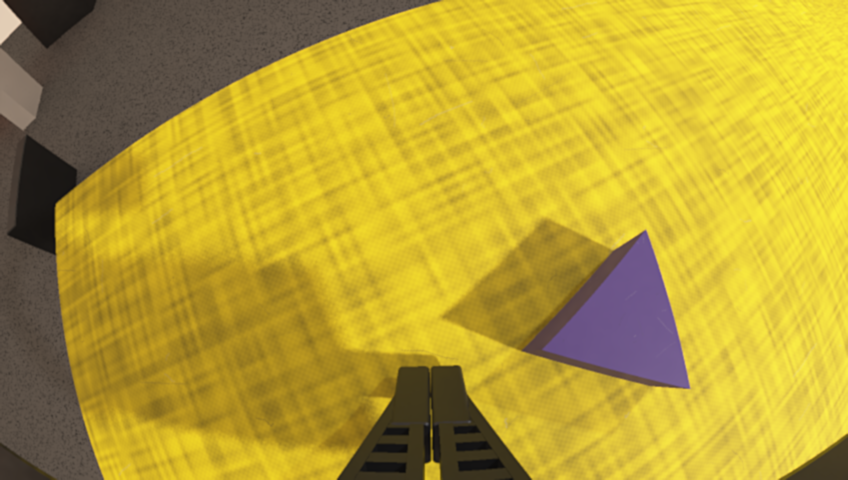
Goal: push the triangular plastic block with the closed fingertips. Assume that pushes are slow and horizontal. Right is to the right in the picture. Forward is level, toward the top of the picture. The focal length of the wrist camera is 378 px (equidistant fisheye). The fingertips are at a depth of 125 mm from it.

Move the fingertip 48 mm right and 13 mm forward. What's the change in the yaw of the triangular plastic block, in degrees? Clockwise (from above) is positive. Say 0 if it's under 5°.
0

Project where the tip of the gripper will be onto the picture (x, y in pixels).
(560, 343)

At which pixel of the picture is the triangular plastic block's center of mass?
(615, 326)

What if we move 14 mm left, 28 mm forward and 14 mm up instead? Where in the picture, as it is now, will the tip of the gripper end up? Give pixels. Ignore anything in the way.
(386, 298)
